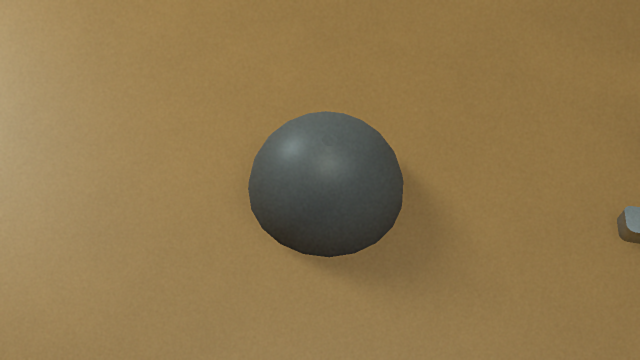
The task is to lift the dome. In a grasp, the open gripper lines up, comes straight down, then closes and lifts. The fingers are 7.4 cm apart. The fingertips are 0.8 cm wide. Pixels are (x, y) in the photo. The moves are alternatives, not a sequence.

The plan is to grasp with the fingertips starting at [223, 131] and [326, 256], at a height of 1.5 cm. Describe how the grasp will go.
It slips out as the fingers close.

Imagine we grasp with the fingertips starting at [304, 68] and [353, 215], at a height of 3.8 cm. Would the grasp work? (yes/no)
no

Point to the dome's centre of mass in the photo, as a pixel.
[327, 171]
